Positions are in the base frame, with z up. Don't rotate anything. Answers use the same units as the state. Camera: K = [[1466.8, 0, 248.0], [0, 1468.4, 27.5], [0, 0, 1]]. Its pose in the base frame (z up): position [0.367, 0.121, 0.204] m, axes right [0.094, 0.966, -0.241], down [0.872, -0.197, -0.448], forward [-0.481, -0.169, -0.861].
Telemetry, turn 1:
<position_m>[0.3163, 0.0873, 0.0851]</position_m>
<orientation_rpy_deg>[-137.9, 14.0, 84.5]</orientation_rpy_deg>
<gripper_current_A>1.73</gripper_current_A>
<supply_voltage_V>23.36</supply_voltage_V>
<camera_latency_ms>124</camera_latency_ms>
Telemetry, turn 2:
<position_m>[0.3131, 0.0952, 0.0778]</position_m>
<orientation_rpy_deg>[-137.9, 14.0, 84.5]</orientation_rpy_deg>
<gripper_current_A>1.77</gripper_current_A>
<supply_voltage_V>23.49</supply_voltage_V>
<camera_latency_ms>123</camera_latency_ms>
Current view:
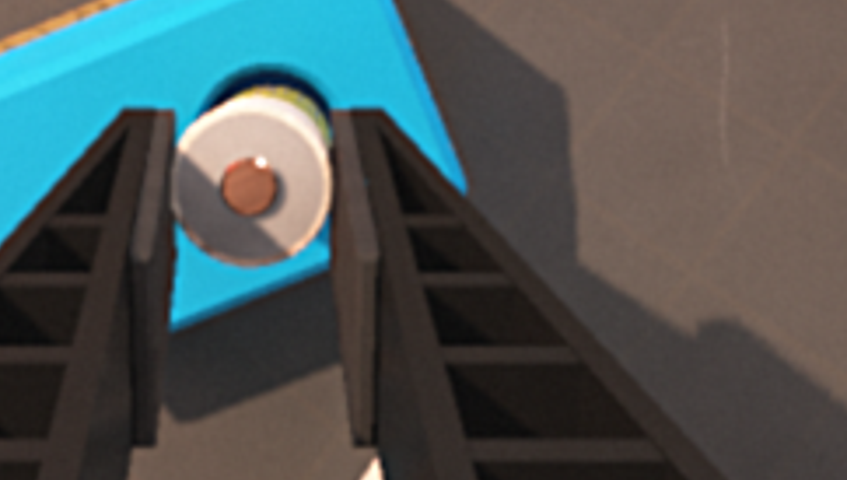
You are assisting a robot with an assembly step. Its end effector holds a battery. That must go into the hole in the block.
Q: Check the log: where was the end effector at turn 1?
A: [0.3163, 0.0873, 0.0851]
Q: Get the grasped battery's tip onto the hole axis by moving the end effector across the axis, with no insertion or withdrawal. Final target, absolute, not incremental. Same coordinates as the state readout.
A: [0.3131, 0.0952, 0.0778]
